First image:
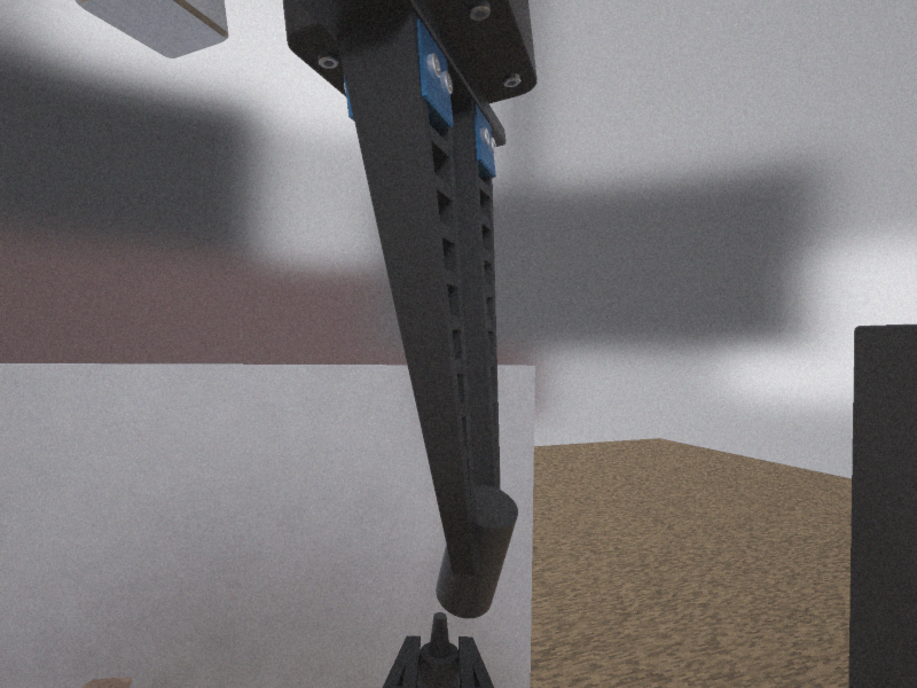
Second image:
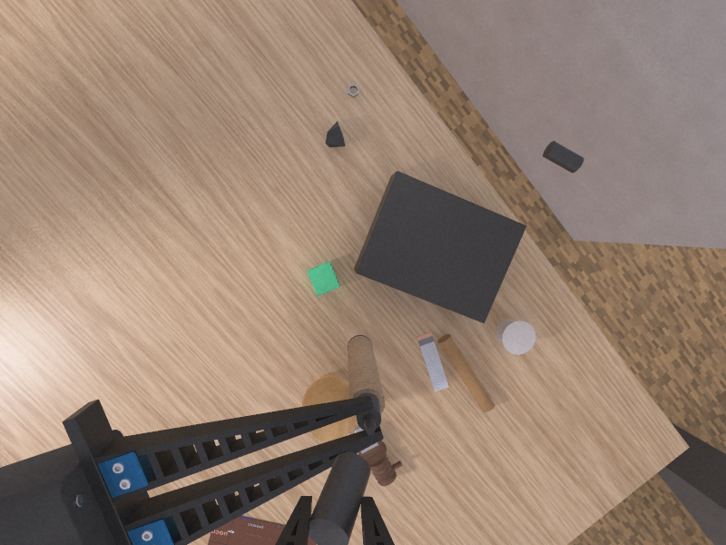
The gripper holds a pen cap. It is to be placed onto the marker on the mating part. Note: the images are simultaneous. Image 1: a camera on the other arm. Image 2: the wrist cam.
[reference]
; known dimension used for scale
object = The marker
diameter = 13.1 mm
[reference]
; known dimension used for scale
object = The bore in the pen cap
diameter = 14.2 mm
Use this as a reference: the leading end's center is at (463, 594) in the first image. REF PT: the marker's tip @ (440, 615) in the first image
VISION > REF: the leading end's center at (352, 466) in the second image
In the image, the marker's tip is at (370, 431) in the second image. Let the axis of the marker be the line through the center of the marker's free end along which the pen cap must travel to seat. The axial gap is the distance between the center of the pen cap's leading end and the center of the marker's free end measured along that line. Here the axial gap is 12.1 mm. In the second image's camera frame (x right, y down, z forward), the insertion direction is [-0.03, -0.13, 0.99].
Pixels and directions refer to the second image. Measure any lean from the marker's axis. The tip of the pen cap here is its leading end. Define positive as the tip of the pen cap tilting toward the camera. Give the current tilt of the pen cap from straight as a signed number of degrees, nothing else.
15
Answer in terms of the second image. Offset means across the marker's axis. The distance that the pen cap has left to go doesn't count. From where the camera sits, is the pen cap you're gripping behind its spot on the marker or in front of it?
Behind
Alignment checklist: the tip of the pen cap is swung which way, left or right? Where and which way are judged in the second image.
right
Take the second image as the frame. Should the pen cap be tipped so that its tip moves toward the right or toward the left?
Its tip should move toward the left.
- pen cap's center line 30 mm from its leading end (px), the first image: (485, 511)
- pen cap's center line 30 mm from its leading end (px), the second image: (329, 530)
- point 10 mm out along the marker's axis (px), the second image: (372, 442)
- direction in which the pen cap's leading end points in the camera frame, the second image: [0.28, -0.38, 0.88]
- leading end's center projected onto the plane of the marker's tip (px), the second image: (352, 451)
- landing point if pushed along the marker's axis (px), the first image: (462, 636)
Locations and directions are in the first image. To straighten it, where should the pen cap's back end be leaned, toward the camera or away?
It should be leaned away from the camera.
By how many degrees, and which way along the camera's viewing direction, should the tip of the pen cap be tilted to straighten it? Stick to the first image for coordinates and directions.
22° toward the camera
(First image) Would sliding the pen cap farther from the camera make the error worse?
No
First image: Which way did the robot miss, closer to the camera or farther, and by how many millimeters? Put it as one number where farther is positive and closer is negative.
-11 mm
